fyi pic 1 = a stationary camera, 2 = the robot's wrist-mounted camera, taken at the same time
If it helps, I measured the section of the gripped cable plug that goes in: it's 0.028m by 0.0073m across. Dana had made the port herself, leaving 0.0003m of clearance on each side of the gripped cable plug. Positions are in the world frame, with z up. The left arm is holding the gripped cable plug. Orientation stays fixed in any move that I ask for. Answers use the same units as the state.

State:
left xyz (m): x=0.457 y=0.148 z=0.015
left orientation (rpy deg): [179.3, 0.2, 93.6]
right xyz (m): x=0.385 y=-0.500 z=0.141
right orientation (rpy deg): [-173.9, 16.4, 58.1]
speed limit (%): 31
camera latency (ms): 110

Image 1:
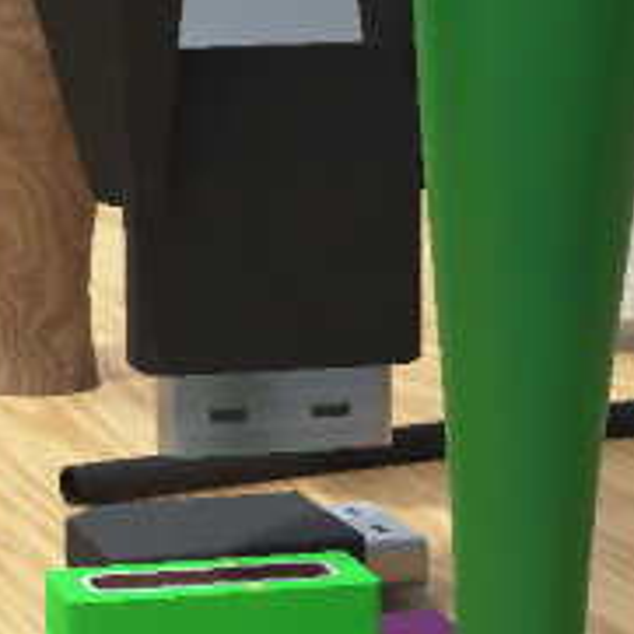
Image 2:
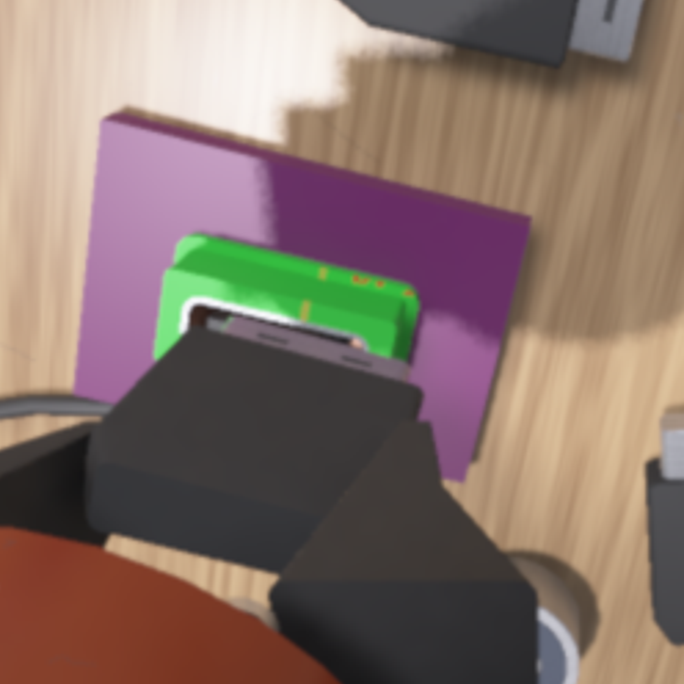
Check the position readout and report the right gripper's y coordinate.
-0.500 m
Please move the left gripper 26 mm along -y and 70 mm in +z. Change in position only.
x=0.000 y=-0.026 z=0.070
